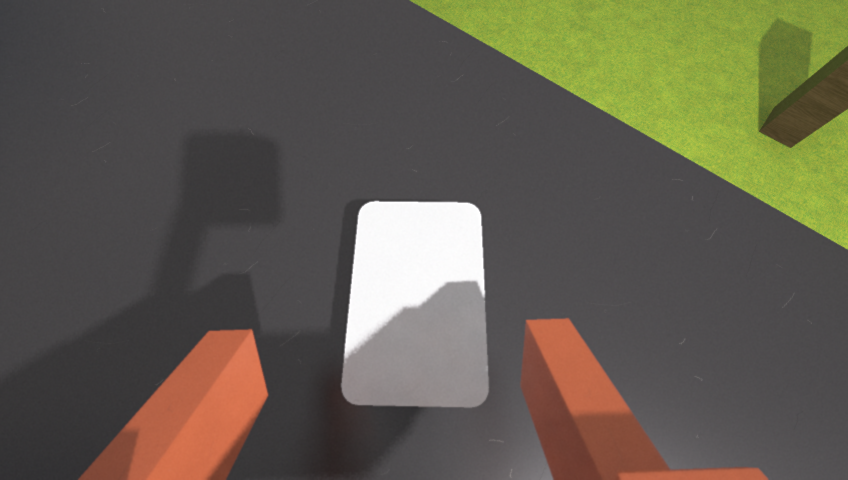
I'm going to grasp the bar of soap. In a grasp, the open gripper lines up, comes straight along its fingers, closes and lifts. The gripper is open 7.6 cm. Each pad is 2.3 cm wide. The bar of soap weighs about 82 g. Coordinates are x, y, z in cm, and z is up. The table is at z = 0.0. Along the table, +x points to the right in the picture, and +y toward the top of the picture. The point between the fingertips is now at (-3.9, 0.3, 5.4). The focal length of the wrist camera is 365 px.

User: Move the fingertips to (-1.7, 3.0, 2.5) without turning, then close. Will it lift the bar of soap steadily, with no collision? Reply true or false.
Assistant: false
